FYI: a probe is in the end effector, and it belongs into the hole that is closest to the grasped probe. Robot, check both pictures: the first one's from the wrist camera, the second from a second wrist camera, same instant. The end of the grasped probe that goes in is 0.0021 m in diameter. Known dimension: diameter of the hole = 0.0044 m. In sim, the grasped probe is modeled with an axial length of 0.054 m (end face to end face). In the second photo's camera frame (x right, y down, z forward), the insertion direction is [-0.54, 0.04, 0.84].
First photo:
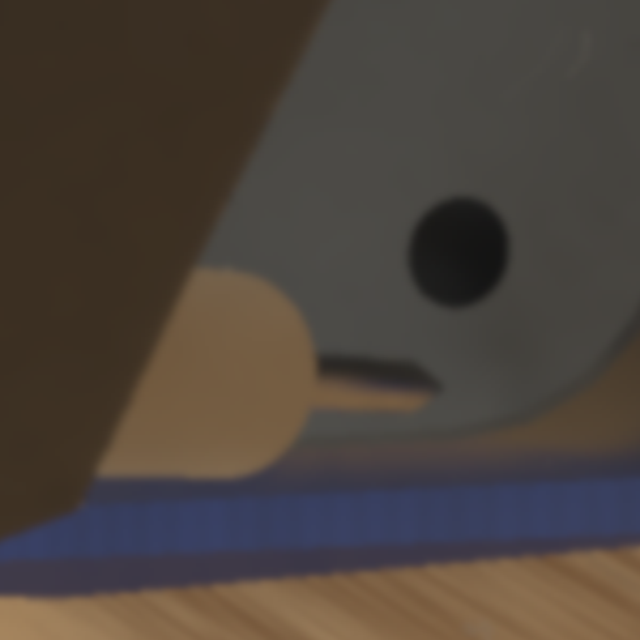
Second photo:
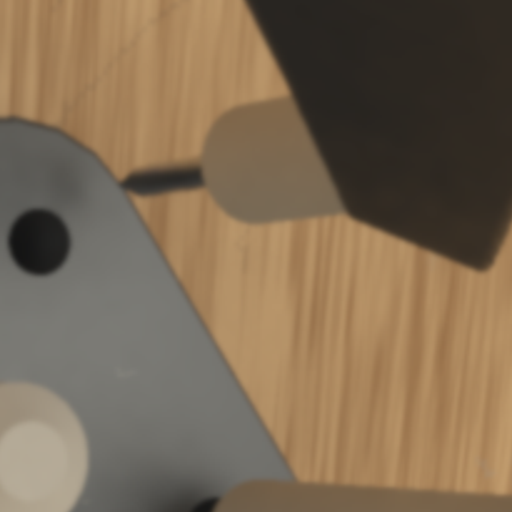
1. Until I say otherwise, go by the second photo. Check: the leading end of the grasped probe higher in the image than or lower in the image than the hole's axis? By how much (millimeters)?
higher, 2.9 mm

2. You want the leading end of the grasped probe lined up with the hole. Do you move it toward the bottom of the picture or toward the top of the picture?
down

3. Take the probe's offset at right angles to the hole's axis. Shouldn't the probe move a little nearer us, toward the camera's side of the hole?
Yes

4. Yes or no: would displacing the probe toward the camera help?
Yes

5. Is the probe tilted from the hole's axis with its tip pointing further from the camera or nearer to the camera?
nearer

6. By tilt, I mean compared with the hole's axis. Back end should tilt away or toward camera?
toward
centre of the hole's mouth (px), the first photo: (458, 252)
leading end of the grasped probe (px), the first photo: (441, 388)
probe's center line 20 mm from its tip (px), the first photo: (173, 371)
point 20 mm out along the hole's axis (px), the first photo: (212, 184)
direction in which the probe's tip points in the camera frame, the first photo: [0.57, -0.01, 0.82]
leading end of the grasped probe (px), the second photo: (120, 184)
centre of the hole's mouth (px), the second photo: (39, 242)
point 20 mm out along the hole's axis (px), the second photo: (175, 225)
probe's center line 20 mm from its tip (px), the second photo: (285, 159)
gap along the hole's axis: 3.0 mm
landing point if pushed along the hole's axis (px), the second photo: (100, 188)
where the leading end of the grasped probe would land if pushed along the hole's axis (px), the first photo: (474, 395)

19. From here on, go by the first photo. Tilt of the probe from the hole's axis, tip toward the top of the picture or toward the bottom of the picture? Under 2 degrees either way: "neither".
up

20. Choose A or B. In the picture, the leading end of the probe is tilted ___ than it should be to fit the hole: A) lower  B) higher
B

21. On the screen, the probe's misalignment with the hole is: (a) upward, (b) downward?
(b) downward
